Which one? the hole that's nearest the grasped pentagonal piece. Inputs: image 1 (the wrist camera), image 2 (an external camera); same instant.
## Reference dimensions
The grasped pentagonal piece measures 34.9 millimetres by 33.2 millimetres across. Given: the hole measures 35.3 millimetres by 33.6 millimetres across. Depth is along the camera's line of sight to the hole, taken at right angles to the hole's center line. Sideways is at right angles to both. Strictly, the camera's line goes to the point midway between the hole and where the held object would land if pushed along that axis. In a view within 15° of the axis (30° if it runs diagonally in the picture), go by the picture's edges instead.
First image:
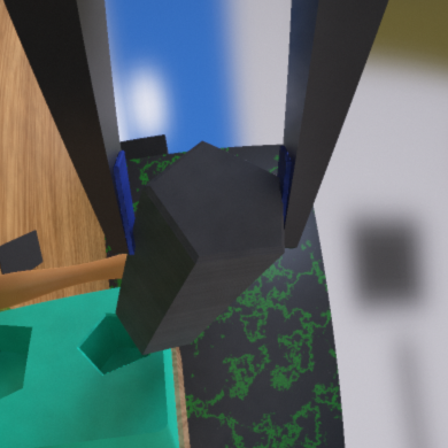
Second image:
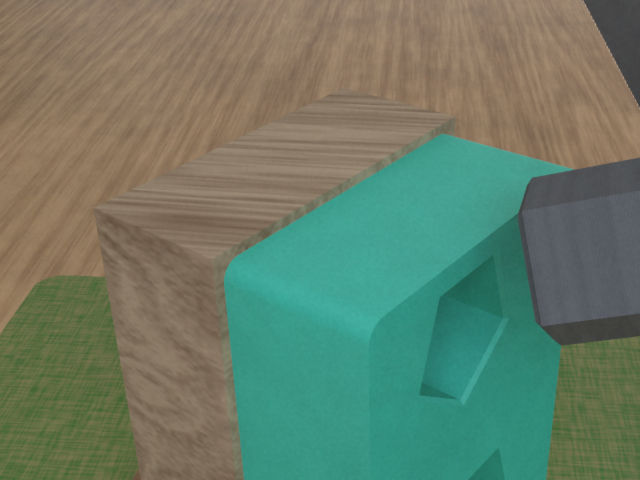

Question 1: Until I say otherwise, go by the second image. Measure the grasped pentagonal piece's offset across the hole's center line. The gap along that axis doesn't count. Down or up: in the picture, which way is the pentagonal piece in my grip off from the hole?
up
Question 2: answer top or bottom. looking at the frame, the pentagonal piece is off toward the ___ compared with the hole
top
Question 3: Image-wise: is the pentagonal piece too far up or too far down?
Too far up
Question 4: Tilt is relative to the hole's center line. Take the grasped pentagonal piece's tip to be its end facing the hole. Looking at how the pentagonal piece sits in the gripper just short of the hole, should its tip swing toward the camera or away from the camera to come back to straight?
Its tip should swing 10.7° away from the camera.
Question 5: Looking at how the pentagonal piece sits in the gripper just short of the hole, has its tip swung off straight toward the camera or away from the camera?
Its tip has swung 10.7° toward the camera.
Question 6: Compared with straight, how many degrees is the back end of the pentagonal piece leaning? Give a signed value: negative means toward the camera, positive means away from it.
+10.7°
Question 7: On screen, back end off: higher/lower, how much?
Higher, 28.6°
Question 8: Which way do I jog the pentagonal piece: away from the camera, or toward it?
away
